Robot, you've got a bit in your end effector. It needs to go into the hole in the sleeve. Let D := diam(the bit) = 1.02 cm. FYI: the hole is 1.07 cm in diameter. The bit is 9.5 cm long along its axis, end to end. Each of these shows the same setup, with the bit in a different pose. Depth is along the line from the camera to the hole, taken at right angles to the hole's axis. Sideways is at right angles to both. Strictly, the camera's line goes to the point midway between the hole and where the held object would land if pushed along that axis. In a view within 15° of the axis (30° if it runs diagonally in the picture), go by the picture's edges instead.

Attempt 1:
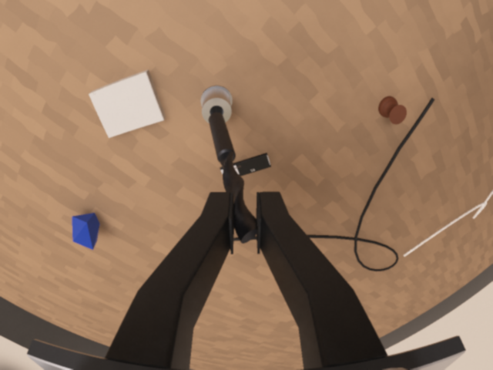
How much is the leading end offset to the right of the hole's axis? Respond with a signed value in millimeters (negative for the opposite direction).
-1
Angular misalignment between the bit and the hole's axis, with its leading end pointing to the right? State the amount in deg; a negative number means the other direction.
-7
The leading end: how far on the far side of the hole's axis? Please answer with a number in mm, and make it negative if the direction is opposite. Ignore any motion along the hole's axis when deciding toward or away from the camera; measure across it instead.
-7
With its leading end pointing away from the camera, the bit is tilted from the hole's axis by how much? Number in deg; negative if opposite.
-7

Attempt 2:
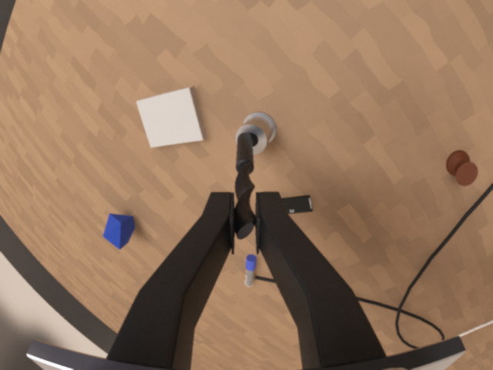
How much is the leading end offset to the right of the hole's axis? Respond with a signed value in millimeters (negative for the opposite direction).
-4
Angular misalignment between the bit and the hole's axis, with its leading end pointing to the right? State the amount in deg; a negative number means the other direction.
-16
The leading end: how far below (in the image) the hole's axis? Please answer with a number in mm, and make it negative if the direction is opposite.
-1
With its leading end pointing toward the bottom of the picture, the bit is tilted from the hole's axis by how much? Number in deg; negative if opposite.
-2

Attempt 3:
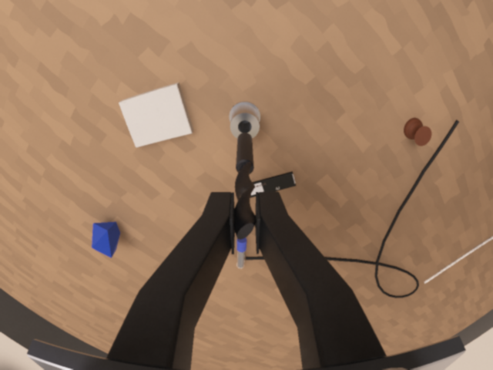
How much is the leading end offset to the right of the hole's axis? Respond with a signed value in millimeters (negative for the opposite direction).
0
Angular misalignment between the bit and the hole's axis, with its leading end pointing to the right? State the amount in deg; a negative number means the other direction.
0
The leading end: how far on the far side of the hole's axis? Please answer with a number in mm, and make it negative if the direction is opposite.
0
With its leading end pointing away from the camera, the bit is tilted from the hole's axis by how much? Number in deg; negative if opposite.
0

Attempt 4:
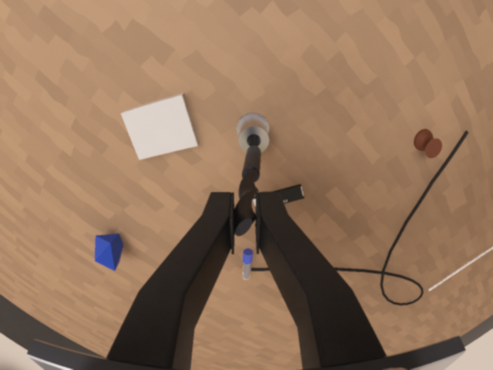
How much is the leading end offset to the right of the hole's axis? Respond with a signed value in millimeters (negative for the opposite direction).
-1
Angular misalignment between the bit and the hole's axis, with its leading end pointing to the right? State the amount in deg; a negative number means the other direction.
+4
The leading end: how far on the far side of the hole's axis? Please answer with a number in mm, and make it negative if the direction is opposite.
+3
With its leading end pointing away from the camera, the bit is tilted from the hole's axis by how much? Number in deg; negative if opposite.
+7

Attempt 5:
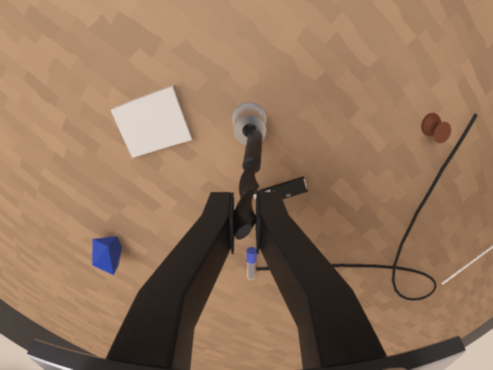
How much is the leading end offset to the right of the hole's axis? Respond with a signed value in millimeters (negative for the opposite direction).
+3
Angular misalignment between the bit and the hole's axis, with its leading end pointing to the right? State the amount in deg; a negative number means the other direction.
+5
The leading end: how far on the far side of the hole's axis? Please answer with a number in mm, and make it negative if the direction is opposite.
+3
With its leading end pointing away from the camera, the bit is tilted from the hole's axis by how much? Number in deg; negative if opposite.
-1

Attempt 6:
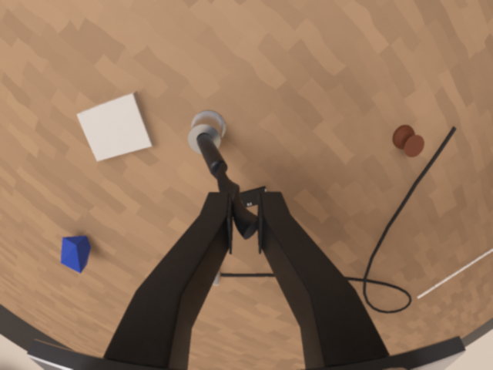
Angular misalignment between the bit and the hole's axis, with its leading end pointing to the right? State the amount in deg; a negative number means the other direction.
-18
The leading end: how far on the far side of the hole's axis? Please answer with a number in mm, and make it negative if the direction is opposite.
0
